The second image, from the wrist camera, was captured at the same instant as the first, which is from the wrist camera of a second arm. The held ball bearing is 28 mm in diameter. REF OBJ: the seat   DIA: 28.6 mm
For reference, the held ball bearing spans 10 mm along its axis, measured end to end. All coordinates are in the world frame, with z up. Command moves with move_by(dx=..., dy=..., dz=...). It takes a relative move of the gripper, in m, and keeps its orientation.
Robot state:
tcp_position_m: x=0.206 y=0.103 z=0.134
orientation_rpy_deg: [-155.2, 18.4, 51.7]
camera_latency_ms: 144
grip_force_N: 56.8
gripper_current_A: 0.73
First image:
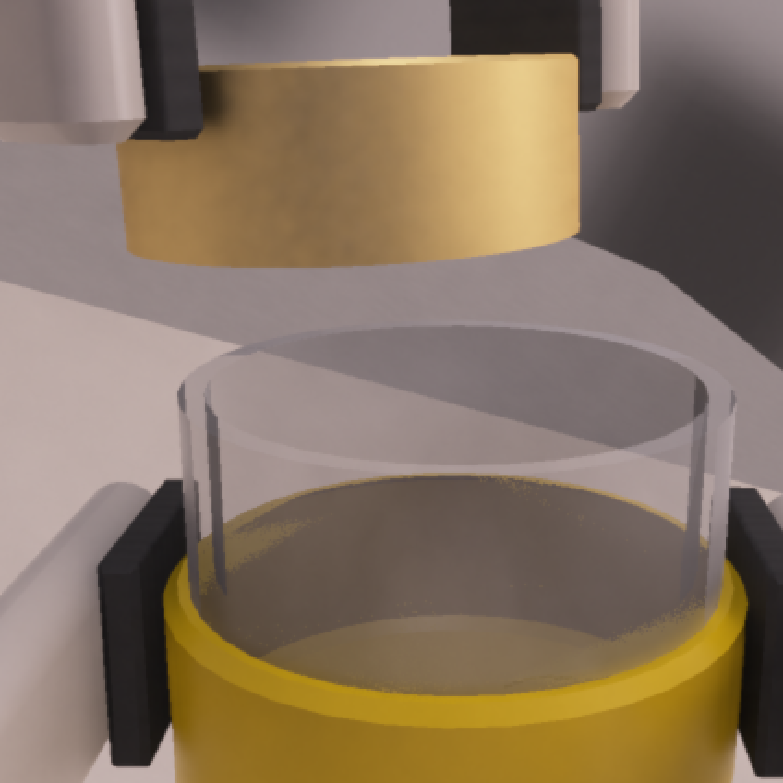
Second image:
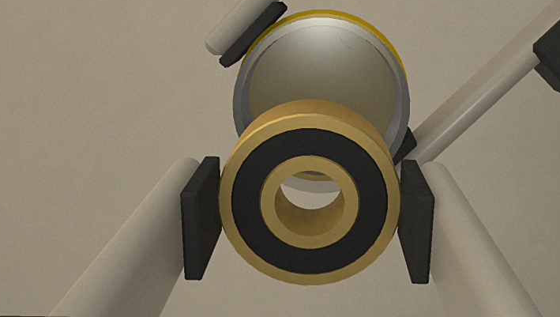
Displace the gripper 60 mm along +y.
move_by(dx=0.000, dy=0.060, dz=0.000)
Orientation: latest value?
[-155.2, 18.4, 51.7]
